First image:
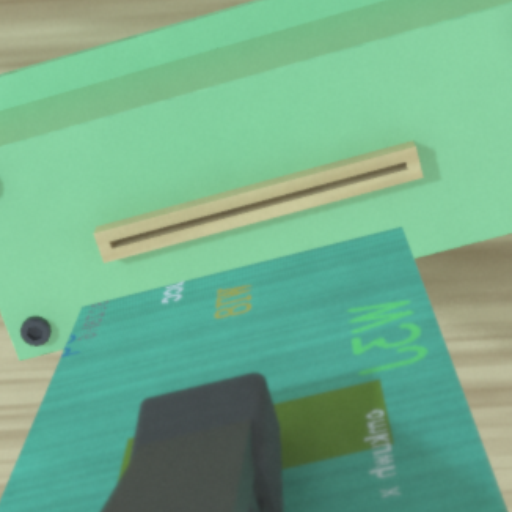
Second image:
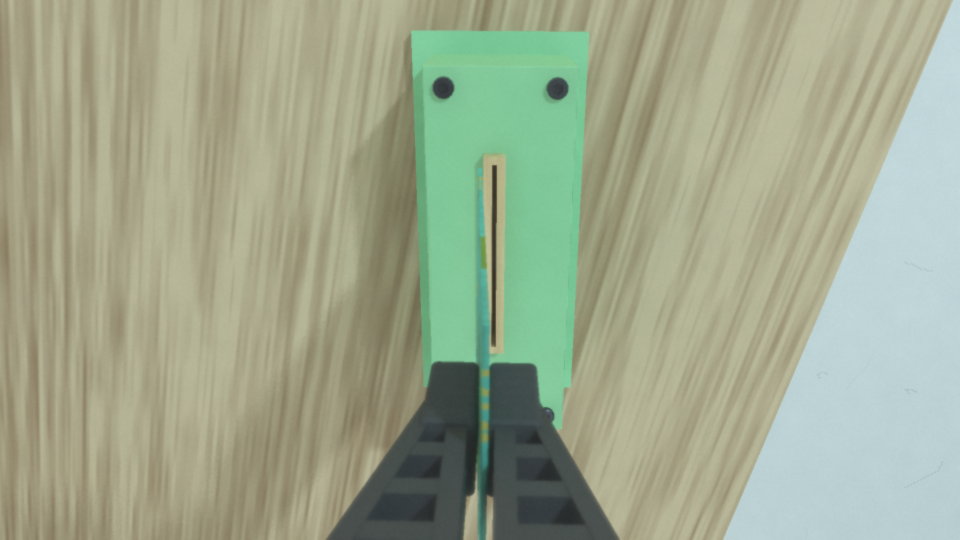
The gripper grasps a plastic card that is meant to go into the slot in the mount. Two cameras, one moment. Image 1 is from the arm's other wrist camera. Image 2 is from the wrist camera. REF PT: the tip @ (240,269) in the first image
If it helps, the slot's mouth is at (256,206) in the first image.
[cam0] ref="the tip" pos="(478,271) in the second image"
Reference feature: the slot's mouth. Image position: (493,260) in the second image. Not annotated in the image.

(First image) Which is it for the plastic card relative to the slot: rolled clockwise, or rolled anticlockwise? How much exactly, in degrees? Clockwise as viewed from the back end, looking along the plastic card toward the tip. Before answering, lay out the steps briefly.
Across its tip, its midline runs from (90,306) to (394,230)
Matched to the slot, that would run from (91,308) to (393,228)
So it's rolled about 1° clockwise
Answer: Clockwise, 1°

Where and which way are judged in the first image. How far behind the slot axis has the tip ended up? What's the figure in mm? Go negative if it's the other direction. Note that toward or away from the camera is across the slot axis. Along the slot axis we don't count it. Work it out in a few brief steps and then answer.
The first image: tip at (240,269), slot at (256,206)
The second image: tip at (478,271), slot at (493,260)
Let g be the gap along the axis, d the offset away from the first image's camera, and s the offset to the right in the first image
s ≈ -2.5 mm
In the first image it looks 10.3 mm out along the axis: 0.32 g + 0.95 d + 0.02 s = 10.3
In the second image it looks 2.9 mm out along the axis: 0.35 g - 0.27 d + 0.89 s = 2.9
Solving: g = 18.3 mm, d = 4.7 mm
Answer: 4.7

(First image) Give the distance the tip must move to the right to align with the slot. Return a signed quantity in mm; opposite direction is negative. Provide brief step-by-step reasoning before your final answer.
Tip at (240,269), slot at (256,206)
Gap along the axis ≈ 18.2 mm
Pushed straight in, it lands at (241,231)
Its miss has a component of 14.1 px to the left
Scale that way ≈ 5.63 px/mm
Offset = 14.1 / 5.63 = 2.5 mm
Answer: 2.5

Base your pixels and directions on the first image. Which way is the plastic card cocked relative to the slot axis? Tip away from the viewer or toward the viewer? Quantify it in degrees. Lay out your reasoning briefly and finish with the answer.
Tip at (240,269)
30 mm back along its center line: (234,344)
If it were straight, that would be at (236,350)
The difference has a component of 5.9 px toward the viewer
At about 6.6 px/mm, that's 5.9 / 6.6 = 0.9 mm
Its back end leans asin(0.9 / 30) = 2° that way, so its tip points away from the viewer
Answer: Away, 2°

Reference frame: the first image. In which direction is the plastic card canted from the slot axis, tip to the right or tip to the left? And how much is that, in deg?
Right, 1°

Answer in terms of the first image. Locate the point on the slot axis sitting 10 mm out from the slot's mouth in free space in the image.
(256,225)

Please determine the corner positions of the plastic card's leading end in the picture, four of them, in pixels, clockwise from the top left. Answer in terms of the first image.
(90,304), (393,228), (394,233), (91,309)

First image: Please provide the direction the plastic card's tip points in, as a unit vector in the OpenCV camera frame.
[0.02, -0.33, 0.94]

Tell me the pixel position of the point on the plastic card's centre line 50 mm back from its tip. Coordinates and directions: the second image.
(480,369)

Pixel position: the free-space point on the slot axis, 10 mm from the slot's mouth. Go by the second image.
(493,273)

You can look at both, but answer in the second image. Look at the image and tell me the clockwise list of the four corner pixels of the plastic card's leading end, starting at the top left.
(477,173), (481,173), (479,360), (476,360)

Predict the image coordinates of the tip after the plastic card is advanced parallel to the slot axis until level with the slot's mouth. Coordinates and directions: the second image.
(480,247)
